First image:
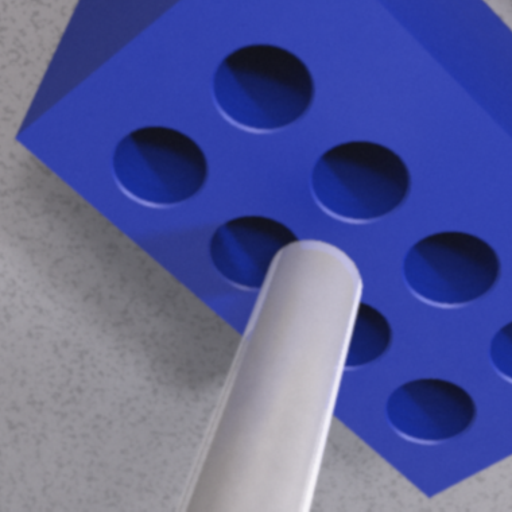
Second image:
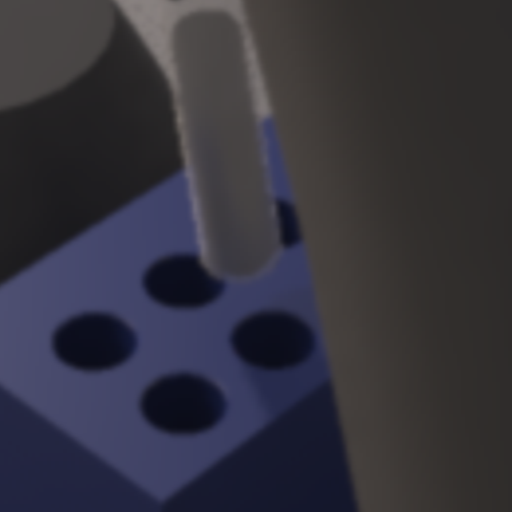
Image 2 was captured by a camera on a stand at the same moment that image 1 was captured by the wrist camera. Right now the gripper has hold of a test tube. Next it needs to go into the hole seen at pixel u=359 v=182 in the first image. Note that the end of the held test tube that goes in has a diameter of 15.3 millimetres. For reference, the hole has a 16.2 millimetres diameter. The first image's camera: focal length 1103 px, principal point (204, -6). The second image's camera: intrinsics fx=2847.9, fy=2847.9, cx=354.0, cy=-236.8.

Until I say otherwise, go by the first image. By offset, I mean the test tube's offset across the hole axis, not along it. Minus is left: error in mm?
-7 mm
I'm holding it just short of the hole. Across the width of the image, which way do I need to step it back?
To the right.
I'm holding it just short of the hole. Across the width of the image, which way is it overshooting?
To the left.
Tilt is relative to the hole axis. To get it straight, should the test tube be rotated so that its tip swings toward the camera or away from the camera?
Toward the camera
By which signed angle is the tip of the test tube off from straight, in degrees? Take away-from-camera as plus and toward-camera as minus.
+7°
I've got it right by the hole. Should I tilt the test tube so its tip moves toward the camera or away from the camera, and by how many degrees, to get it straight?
Tip toward the camera, 7°
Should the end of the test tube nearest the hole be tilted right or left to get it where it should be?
left
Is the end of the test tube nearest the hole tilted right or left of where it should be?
right
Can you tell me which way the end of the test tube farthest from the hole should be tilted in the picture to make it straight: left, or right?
Right
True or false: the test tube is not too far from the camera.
False
